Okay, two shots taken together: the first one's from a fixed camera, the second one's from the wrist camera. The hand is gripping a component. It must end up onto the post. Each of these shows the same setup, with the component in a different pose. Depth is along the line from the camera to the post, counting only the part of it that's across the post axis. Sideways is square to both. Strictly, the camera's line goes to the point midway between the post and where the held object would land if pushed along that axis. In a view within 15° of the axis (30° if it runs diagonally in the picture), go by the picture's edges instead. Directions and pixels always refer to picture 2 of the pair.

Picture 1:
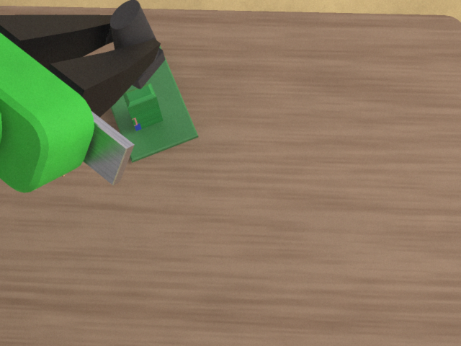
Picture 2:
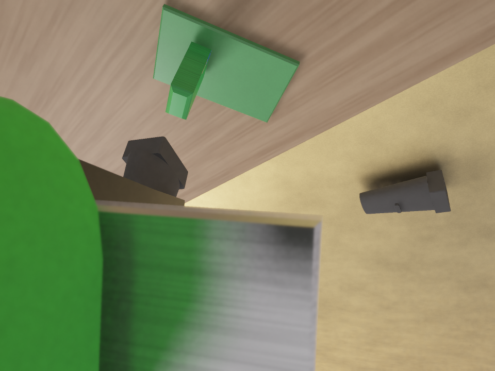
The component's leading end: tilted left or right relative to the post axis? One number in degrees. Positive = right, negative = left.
-6
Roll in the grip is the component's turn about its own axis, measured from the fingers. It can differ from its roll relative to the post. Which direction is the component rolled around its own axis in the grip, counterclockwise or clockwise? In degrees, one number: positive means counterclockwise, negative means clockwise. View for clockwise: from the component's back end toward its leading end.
5
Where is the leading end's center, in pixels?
(159, 157)

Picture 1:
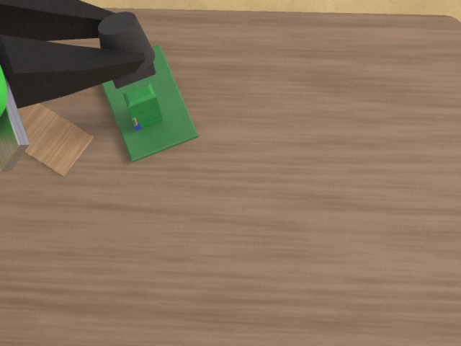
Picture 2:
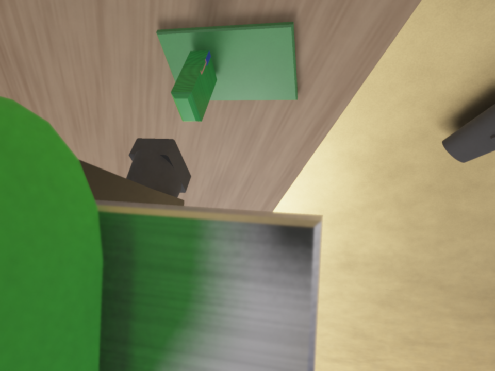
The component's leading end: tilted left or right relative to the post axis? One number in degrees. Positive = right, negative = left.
0
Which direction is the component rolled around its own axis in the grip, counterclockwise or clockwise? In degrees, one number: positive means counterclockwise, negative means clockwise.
0
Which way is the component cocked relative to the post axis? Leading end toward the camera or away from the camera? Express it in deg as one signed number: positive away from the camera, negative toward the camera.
0
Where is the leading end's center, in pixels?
(165, 158)

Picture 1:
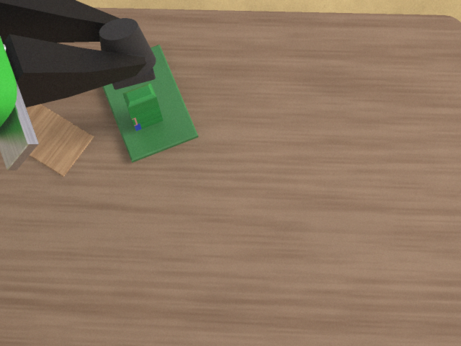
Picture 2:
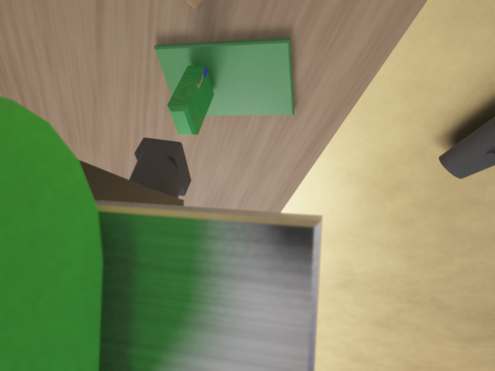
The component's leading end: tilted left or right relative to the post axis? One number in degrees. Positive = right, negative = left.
2
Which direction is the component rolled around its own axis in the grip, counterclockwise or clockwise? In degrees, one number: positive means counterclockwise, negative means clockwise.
-6
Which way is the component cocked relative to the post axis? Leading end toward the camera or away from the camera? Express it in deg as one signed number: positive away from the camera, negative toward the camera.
-1
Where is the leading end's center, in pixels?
(168, 160)

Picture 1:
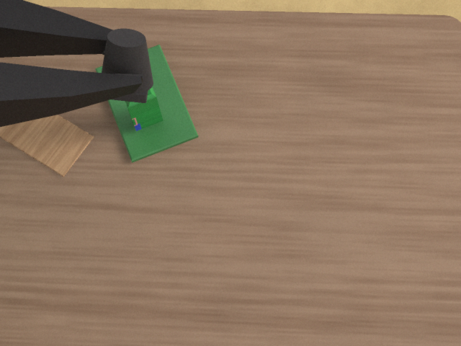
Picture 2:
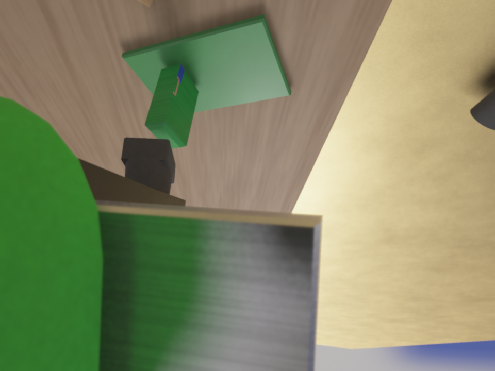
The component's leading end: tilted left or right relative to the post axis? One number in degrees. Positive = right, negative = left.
-8
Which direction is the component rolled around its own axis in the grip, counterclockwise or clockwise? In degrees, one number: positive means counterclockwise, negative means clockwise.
-17
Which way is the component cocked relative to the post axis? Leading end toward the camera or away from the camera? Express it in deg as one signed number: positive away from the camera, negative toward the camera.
-6
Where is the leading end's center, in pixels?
(151, 152)

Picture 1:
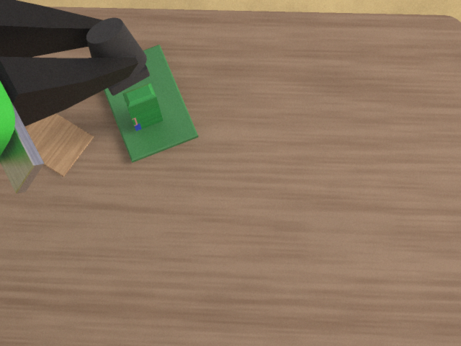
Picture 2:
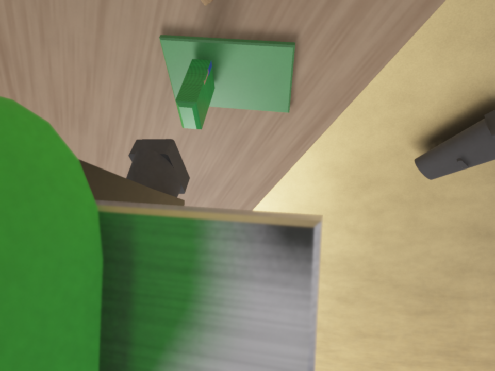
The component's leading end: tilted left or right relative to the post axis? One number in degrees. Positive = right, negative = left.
1
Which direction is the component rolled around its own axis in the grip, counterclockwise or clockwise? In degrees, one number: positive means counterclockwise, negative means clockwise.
0
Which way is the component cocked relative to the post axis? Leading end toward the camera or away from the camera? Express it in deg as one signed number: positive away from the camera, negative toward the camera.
3
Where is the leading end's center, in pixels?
(164, 159)

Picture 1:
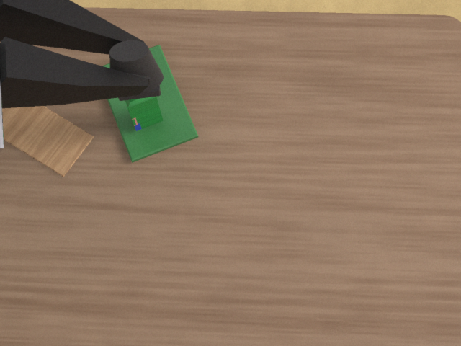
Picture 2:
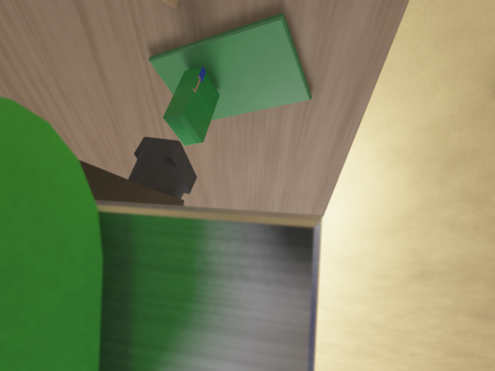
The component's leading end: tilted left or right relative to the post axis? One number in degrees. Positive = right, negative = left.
5
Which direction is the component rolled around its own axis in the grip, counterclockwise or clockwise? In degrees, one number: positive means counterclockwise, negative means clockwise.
0
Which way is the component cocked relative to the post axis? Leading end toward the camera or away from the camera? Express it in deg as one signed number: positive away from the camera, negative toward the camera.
-5
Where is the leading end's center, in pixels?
(171, 158)
